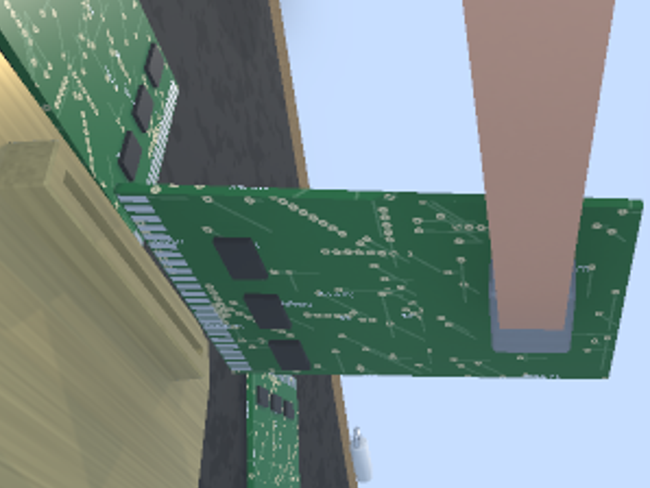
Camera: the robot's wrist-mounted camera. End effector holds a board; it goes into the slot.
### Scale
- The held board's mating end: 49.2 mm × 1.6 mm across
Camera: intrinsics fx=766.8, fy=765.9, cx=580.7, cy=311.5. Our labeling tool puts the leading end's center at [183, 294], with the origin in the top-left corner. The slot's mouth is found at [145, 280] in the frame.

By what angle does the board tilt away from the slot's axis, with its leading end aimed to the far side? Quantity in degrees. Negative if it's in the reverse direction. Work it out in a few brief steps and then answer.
If it were straight, the board would be seen about 70° from end-on
It's seen about 66° from end-on
Its back end leans 70 - 66 = 4° to the near side, so its leading end points to the far side
Answer: 4

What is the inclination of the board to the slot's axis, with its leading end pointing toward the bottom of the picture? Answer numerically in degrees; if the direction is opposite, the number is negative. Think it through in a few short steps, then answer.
Leading end at [183, 294]
50 mm back along its center line: [504, 301]
If it were straight, that would be at [503, 267]
The difference has a component of 32.8 px toward the bottom of the picture
At about 6.14 px/mm, that's 32.8 / 6.14 = 5.3 mm
Its back end leans asin(5.3 / 50) = 6° that way, so its leading end points toward the top of the picture
Answer: -6

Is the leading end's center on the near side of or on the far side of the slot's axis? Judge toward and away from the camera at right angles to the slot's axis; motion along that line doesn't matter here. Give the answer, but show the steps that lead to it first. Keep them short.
Leading end at [183, 294], slot at [145, 280]
Gap along the axis ≈ 6.3 mm
Pushed straight in, it lands at [140, 297]
Its miss has a component of 7.1 px to the near side
Scale that way ≈ 2.76 px/mm
Offset = 7.1 / 2.76 = 2.6 mm
Answer: near side
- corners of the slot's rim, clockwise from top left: [66, 169], [202, 347], [201, 358], [63, 182]
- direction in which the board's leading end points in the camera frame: [-1.00, -0.02, -0.06]
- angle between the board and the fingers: 90 degrees
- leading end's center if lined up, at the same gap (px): [187, 276]
